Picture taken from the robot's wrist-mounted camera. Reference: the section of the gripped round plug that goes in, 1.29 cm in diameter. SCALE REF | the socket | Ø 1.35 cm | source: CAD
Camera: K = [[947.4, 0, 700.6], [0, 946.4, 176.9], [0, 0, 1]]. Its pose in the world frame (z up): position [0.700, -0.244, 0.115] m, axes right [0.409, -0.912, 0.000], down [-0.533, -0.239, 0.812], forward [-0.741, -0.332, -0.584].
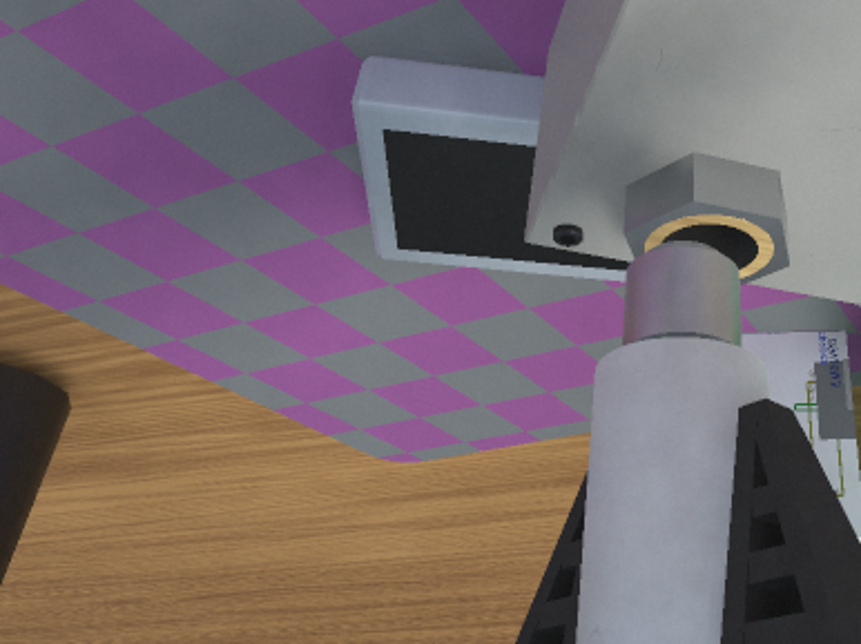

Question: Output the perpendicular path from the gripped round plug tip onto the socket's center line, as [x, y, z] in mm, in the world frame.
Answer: [-14.4, -9.9, 0.0]
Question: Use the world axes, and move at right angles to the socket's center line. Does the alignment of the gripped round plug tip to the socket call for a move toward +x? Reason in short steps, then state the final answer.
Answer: Move to the right ≈ 3.2 mm, along [0.40, -0.91, 0.00]
Move away from the viewer ≈ 17.2 mm, along [-0.91, -0.40, 0.00]
x: 3.2 × 0.4 + 17.2 × -0.91 = -14.4 mm
Answer: No
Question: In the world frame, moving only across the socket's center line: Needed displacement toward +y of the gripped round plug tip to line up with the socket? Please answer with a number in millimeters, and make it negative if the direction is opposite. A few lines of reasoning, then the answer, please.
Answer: Move to the right ≈ 3.2 mm, along [0.40, -0.91, 0.00]
Move away from the viewer ≈ 17.2 mm, along [-0.91, -0.40, 0.00]
y: 3.2 × -0.91 + 17.2 × -0.4 = -9.8 mm
Answer: -9.8
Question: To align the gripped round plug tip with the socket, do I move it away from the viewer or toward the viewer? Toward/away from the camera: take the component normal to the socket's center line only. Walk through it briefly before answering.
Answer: Tip at (683, 261), socket at (709, 250)
Gap along the axis ≈ 12.0 mm
Pushed straight in, it lands at (684, 176)
Its miss has a component of 73.5 px toward the viewer
Scale that way ≈ 4.27 px/mm
Offset = 73.5 / 4.27 = 17.2 mm
Answer: Away
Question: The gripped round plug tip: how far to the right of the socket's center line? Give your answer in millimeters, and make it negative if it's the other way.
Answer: -3.2
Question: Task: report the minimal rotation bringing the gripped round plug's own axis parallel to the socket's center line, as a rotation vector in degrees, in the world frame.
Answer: [0, 0, 0]
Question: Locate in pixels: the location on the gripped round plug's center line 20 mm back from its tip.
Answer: (681, 430)
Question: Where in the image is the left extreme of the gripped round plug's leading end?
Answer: (643, 261)
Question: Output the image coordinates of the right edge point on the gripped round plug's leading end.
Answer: (722, 261)
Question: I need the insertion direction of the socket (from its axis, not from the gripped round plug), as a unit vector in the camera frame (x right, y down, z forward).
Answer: [0.00, -0.81, 0.58]
